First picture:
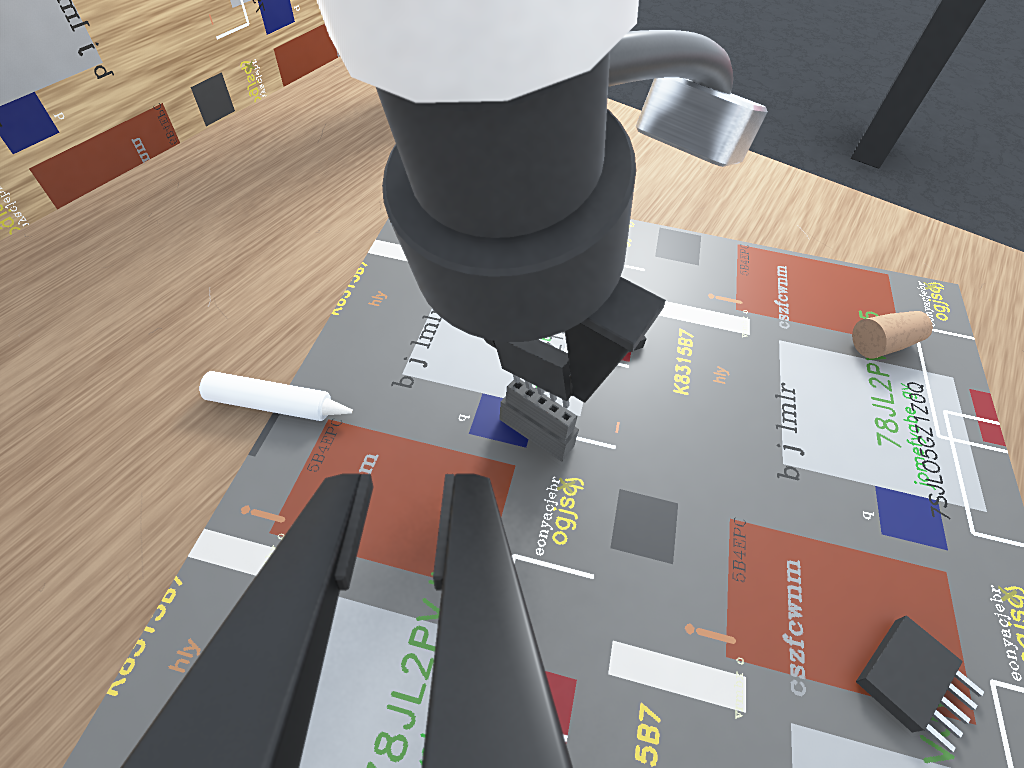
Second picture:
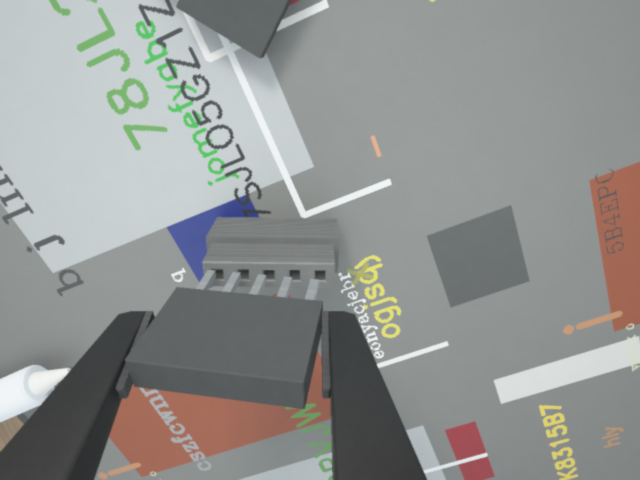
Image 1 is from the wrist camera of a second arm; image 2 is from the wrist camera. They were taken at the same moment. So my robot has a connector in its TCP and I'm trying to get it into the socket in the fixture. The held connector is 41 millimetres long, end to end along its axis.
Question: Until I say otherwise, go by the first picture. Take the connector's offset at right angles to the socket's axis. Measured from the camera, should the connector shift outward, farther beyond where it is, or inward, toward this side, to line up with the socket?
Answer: Inward
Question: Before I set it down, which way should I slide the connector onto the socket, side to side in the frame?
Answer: Right
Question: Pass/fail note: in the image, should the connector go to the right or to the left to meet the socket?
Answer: To the right
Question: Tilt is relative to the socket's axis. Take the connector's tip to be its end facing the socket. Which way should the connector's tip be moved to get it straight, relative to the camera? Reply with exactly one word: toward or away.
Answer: toward
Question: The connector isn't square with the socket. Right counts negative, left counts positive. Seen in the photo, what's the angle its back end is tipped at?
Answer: 11.6°
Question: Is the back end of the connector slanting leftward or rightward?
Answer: It slants leftward.
